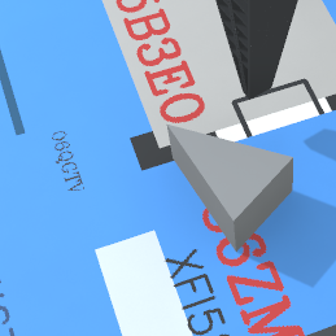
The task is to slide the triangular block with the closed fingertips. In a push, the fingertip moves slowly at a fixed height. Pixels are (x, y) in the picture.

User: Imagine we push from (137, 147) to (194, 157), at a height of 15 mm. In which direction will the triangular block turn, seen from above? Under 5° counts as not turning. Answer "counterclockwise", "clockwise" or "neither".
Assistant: clockwise

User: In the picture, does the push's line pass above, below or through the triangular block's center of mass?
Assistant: Above it

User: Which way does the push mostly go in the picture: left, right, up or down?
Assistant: right
